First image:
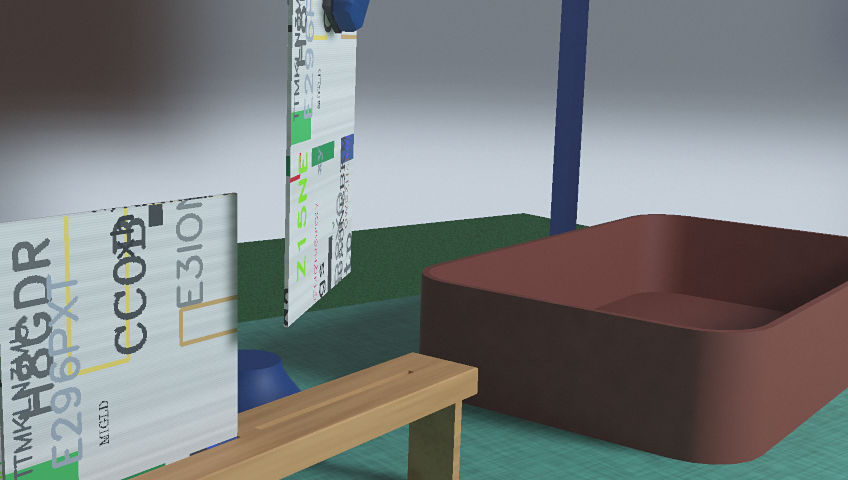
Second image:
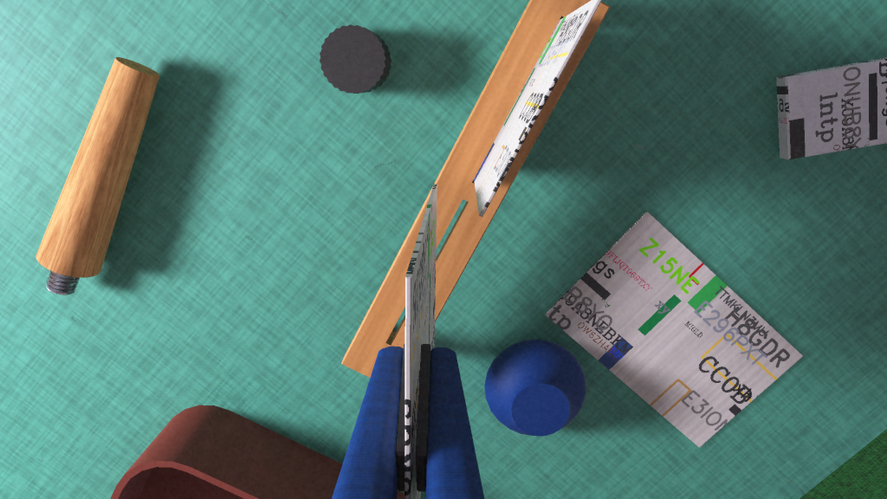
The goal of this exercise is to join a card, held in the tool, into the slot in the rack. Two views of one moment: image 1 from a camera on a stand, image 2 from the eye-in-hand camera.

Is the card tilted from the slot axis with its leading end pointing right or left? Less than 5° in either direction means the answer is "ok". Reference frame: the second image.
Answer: ok

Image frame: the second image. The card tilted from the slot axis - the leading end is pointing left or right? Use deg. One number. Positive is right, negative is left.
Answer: 0

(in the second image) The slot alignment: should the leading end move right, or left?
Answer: Left

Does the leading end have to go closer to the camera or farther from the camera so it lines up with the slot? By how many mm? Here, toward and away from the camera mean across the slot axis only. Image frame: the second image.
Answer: Farther, 7 mm

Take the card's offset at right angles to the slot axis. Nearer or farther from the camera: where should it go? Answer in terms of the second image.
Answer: farther

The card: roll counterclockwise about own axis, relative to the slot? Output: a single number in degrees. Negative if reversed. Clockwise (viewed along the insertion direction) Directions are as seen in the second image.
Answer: 27

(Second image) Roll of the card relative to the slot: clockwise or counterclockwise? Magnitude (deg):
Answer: Counterclockwise, 27°
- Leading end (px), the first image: (320, 297)
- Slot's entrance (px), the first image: (341, 397)
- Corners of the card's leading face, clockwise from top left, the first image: (285, 325), (345, 273), (349, 273), (289, 326)
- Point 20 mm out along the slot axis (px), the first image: (342, 314)
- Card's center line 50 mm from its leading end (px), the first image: (325, 72)
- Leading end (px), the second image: (433, 278)
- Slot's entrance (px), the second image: (425, 274)
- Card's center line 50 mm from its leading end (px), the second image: (422, 350)
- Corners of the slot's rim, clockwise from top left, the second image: (462, 200), (468, 203), (391, 344), (386, 341)
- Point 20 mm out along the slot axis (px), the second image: (422, 294)
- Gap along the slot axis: 25 mm
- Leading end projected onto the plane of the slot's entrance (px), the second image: (437, 255)
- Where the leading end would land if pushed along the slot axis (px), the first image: (318, 405)

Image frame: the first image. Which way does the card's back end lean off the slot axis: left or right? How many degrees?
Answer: 0°
